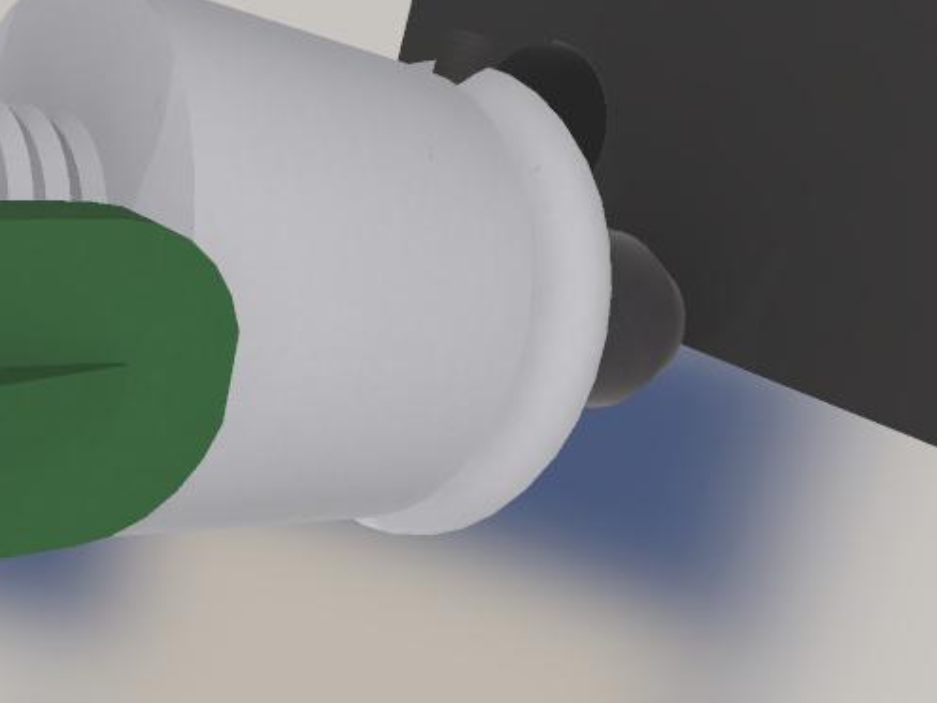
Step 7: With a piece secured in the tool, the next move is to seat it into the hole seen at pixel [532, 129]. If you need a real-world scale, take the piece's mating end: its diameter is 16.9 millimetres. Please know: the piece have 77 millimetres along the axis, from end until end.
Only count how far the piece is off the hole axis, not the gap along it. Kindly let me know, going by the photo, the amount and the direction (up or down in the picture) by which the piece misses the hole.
Down, 18.5 mm

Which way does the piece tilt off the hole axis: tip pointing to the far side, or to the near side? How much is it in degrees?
near side, 1.9°

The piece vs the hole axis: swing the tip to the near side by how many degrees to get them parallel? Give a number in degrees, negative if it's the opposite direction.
-1.9

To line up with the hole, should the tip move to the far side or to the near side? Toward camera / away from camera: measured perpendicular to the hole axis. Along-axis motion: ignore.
far side
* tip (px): [630, 322]
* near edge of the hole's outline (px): [603, 129]
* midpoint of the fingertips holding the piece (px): [65, 279]
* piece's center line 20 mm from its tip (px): [476, 304]
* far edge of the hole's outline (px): [468, 128]
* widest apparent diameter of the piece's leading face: 125 px
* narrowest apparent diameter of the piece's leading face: 104 px
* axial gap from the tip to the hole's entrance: 1.3 mm
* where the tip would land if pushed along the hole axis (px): [639, 322]
